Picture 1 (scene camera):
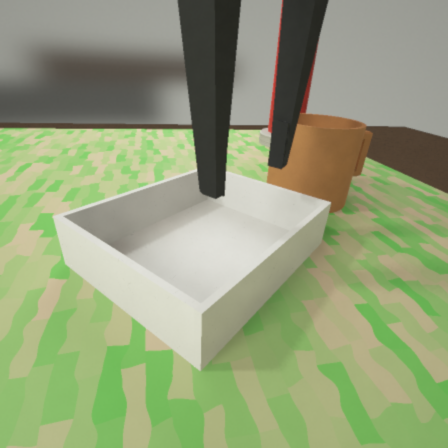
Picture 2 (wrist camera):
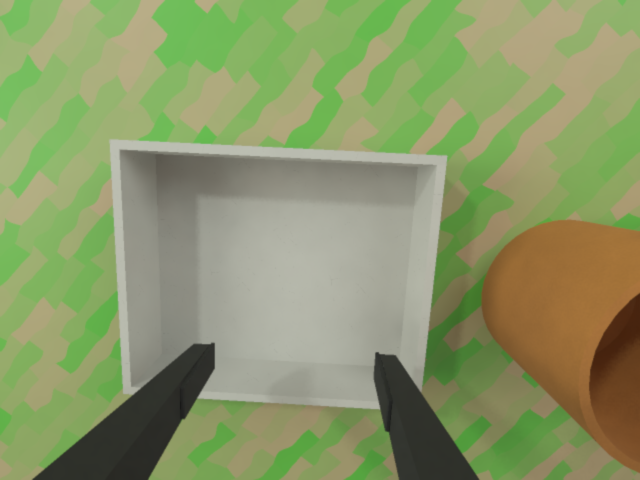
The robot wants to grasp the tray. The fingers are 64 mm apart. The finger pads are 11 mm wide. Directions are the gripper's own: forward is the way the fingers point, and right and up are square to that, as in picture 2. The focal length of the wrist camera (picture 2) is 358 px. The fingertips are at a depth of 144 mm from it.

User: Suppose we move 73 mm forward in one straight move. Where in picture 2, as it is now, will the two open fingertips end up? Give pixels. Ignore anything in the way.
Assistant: (253, 295) and (359, 301)

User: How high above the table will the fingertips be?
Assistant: -13 mm

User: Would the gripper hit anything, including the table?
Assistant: Yes
